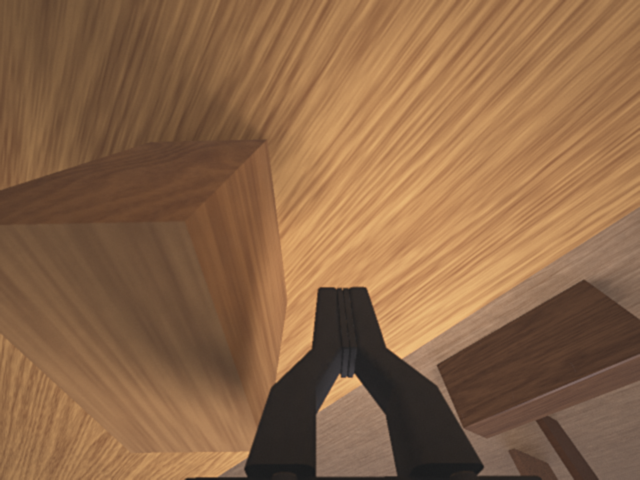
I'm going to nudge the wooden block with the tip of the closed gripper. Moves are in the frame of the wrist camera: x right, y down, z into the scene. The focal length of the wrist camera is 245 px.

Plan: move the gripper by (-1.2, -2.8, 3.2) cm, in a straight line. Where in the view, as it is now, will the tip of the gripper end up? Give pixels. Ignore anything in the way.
(316, 241)

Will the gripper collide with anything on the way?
Yes

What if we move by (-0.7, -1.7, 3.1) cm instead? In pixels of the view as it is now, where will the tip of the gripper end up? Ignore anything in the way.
(325, 260)

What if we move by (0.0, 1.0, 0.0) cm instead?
(341, 322)
